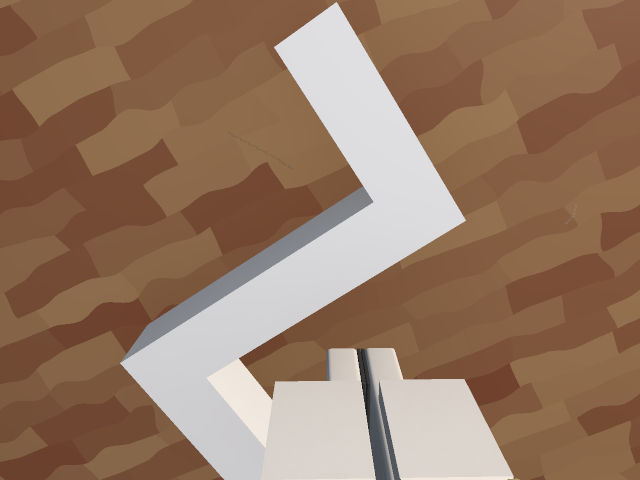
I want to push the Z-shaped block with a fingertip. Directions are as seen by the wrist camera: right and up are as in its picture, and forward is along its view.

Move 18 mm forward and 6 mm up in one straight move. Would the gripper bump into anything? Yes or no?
Yes

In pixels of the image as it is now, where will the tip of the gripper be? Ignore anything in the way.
[354, 346]

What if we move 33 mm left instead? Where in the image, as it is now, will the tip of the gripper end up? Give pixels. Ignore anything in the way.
[235, 383]
